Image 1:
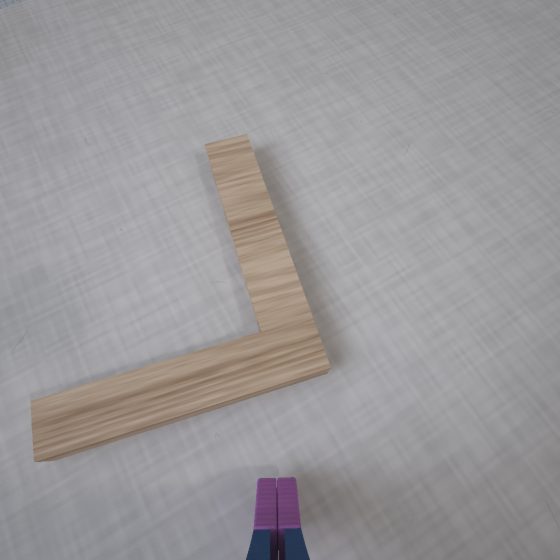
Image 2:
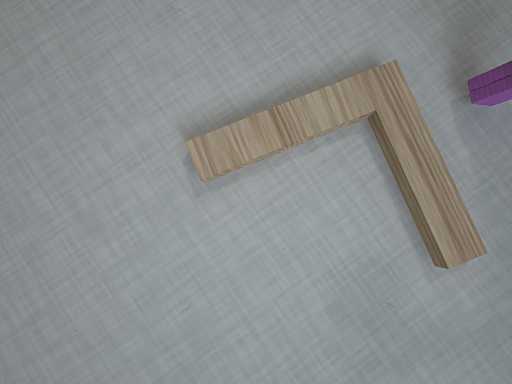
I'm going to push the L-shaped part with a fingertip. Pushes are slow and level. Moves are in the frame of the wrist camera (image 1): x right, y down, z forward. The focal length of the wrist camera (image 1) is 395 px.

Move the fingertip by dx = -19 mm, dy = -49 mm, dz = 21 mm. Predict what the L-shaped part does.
It slides along with almost no turn.
